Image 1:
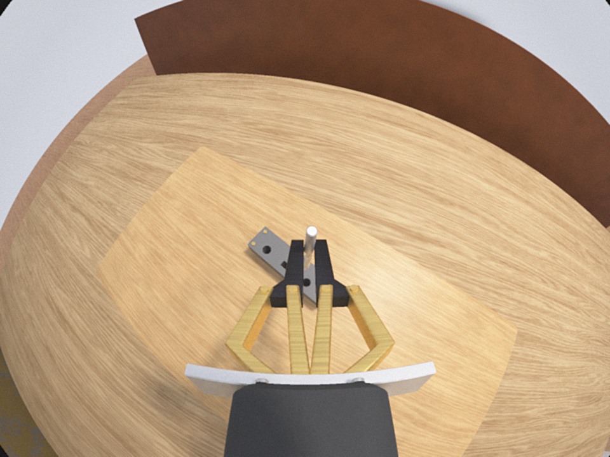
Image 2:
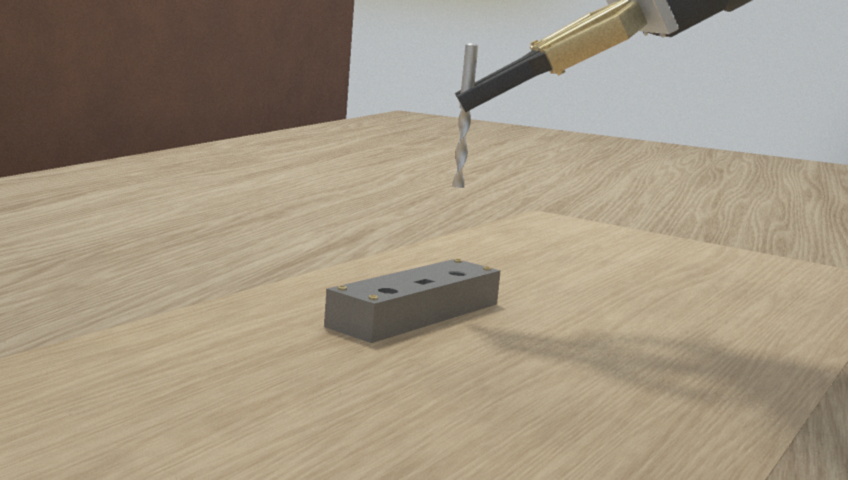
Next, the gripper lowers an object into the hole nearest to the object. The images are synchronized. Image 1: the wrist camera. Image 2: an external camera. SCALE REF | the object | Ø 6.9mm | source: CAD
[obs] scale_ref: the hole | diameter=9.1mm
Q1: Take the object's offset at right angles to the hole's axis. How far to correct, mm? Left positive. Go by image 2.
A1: -4 mm
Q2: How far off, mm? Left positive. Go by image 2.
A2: 4 mm
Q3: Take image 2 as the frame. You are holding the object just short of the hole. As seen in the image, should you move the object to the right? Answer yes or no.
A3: Yes
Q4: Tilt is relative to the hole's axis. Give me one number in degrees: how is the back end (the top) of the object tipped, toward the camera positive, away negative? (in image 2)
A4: -4°
